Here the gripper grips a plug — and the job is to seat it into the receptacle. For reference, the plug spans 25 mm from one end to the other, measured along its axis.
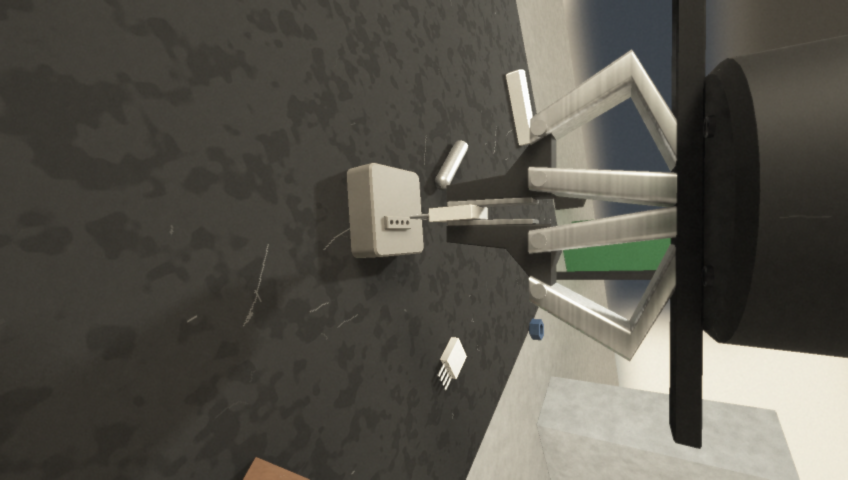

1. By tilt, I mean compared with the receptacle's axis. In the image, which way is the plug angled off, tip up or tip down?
Tip up
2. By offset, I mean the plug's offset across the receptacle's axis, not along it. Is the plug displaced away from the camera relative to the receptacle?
No
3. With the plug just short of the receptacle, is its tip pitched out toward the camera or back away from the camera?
Out toward the camera
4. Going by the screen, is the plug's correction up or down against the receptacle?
The correction is down on the screen.
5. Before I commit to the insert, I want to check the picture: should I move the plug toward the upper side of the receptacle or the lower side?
Move it toward the lower side in the picture.
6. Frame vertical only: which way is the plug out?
Toward the top
